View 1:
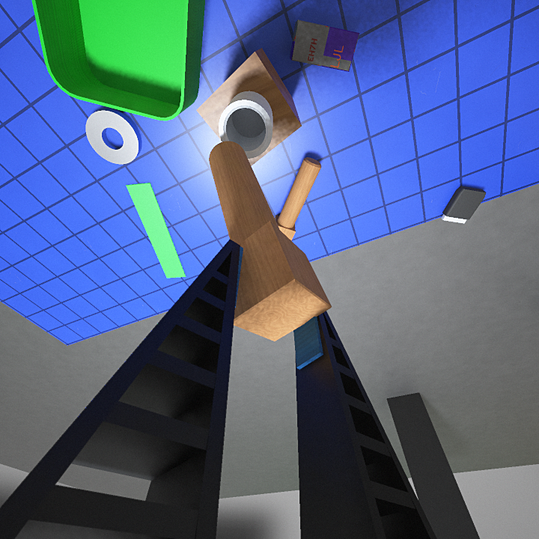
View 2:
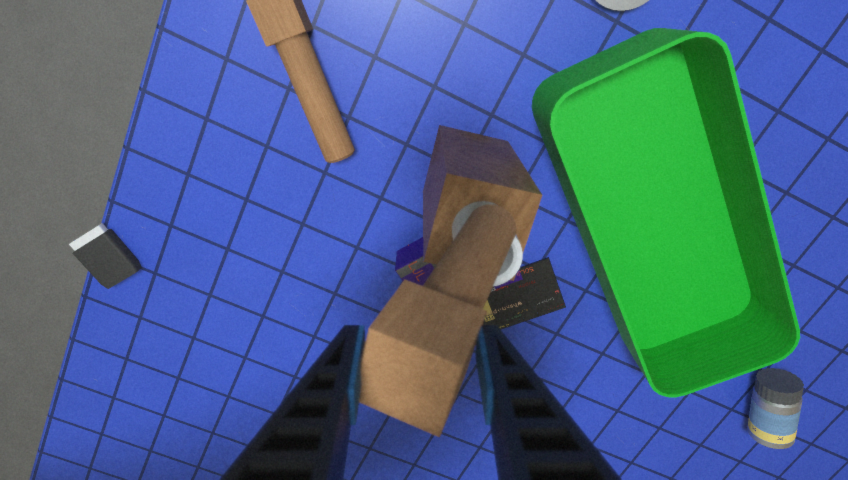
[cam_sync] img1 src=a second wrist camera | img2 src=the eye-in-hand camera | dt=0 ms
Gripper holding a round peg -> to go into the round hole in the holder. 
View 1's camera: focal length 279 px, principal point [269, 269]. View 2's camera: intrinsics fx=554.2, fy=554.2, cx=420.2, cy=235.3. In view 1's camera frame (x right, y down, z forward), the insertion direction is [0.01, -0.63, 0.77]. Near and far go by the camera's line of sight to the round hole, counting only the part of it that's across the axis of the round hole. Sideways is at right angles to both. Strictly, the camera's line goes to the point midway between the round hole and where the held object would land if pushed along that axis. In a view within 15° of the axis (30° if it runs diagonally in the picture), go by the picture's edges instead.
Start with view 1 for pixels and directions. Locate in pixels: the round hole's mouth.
[245, 131]

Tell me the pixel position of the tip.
[227, 158]

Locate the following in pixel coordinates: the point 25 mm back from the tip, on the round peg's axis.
[235, 180]

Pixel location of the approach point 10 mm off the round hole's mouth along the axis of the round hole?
[244, 135]

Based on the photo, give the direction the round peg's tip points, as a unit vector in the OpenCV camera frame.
[-0.27, -0.73, 0.62]

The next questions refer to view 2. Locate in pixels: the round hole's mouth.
[489, 257]

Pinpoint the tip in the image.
[492, 225]

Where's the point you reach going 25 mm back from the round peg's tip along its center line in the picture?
[479, 249]

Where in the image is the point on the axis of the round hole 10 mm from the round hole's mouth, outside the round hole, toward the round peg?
[491, 266]

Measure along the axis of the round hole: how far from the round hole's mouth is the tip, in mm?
5 mm

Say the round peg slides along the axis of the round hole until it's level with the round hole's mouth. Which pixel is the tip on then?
[491, 221]

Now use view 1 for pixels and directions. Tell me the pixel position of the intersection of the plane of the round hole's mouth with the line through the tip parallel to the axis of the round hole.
[228, 155]

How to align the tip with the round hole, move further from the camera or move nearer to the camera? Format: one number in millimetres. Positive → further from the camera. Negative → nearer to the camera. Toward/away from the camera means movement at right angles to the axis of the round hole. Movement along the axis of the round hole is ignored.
-17

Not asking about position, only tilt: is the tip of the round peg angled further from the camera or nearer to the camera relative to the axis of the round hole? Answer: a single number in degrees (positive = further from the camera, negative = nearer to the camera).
-2.5

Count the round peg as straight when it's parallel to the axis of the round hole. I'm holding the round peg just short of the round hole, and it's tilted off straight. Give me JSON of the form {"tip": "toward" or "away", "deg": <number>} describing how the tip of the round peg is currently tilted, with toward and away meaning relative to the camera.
{"tip": "toward", "deg": 2.5}

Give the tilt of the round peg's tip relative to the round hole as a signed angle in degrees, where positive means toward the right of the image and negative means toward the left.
-19.0°

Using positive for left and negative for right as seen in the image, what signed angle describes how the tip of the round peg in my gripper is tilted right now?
19.0°

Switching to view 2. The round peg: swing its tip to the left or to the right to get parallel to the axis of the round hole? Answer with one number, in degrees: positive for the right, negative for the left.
-18.9

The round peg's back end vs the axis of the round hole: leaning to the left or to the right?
left
